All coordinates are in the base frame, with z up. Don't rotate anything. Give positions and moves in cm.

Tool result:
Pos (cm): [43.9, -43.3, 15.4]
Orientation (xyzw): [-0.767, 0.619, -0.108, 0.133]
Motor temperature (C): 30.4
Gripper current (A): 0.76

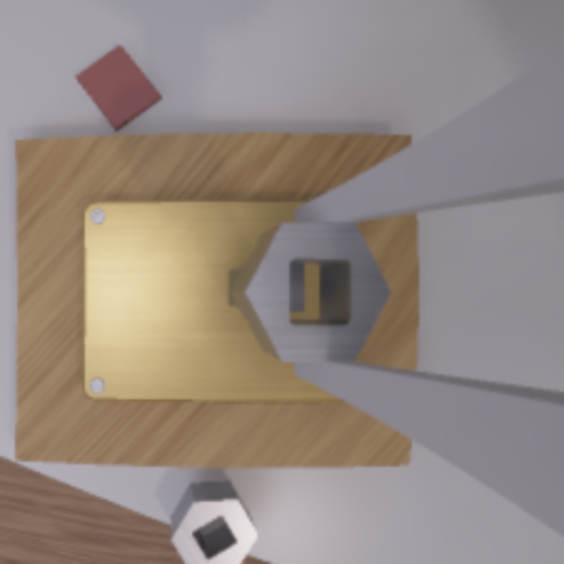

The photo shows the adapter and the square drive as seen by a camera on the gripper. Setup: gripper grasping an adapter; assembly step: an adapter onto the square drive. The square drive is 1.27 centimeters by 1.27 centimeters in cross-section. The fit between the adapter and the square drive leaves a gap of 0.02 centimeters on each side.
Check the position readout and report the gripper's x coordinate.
43.9 cm
